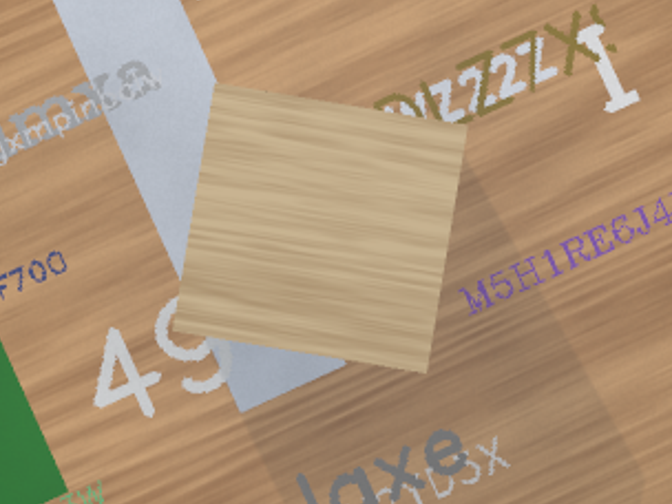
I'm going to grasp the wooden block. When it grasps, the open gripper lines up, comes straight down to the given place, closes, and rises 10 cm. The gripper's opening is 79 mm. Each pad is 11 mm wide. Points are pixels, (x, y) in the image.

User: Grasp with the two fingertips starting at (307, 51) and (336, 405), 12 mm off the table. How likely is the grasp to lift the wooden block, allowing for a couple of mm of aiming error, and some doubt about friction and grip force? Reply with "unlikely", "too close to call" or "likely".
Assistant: likely
